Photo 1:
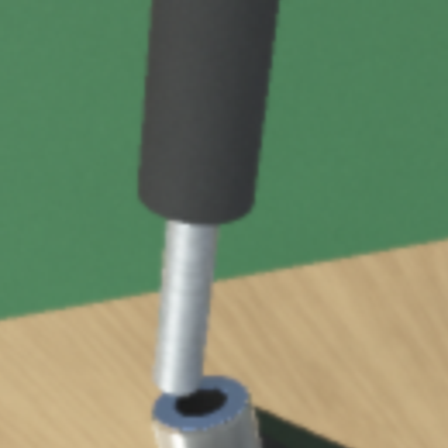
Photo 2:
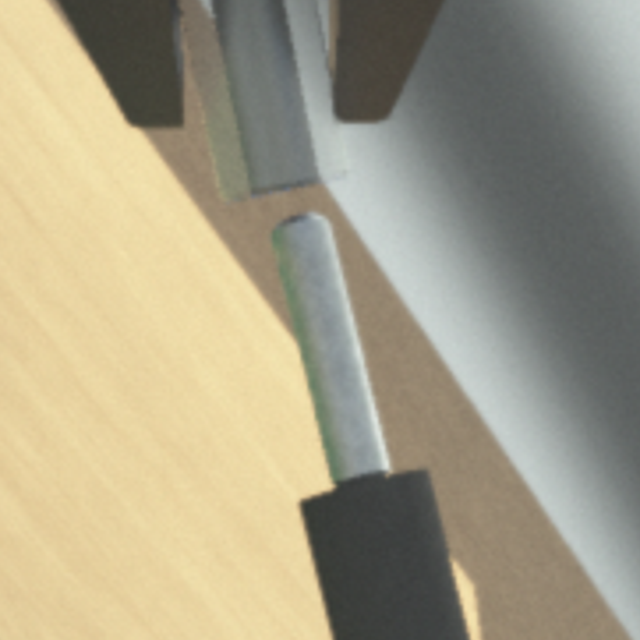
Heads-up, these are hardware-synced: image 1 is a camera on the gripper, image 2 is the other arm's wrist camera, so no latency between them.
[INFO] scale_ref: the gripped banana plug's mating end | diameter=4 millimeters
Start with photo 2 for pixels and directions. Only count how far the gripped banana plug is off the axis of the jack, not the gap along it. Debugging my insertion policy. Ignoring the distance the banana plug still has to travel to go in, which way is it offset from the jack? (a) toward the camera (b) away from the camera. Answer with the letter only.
b

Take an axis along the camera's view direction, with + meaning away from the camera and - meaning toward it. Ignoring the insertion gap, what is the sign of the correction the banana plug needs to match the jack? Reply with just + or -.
-

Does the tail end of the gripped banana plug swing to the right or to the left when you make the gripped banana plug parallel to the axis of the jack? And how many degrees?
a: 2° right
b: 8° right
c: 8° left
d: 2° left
d

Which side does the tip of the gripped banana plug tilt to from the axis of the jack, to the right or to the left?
left

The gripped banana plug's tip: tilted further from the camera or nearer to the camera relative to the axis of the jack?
further

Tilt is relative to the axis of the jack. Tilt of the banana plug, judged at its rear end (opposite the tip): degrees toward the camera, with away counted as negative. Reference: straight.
16°
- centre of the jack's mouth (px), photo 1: (200, 402)
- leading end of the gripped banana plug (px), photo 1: (177, 385)
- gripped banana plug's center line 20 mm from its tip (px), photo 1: (198, 172)
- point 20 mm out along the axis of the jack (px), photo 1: (154, 185)
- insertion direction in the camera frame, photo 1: [0.13, 0.86, 0.50]
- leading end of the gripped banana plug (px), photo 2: (297, 220)
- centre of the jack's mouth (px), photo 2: (286, 189)
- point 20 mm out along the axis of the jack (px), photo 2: (348, 488)
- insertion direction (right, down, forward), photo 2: [-0.20, -0.94, -0.26]
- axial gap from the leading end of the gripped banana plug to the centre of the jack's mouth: 2.0 mm
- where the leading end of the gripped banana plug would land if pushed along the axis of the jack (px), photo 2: (290, 188)
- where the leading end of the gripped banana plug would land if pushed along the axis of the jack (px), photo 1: (181, 405)
